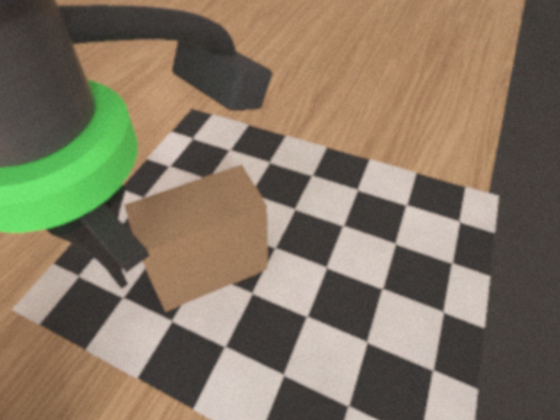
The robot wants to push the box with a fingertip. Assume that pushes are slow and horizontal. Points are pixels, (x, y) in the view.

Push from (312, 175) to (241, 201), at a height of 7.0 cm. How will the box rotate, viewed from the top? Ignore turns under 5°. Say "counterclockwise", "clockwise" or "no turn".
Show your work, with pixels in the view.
In the view, it goes mostly left.
The center of mass is at (202, 239). Projected to the push's height, it's at (197, 217).
The push's line passes through the center of mass.
Pushing left, through the center of mass, slides it with almost no turn.
Answer: no turn
